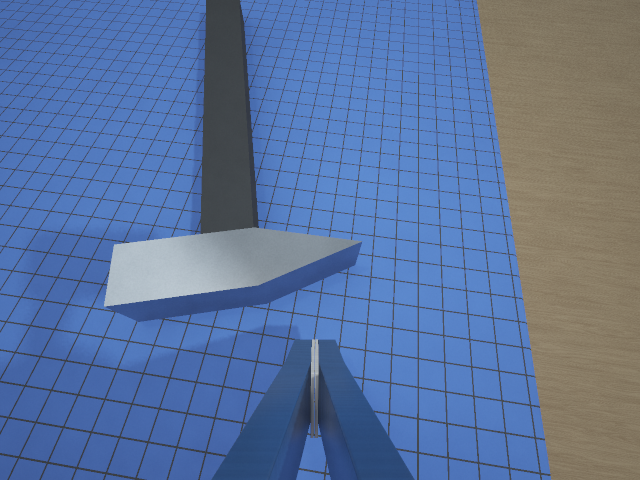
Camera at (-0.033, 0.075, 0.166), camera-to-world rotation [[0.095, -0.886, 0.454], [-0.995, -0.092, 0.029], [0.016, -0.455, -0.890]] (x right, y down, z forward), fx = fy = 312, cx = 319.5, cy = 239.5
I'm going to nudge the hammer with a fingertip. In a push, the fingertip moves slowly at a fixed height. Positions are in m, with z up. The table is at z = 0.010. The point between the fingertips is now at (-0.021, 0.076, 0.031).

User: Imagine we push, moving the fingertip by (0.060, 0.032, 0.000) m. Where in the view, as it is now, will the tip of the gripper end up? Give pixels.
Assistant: (262, 229)

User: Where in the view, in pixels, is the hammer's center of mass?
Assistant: (224, 244)

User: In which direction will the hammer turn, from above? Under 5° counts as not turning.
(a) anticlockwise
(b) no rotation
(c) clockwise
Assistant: a
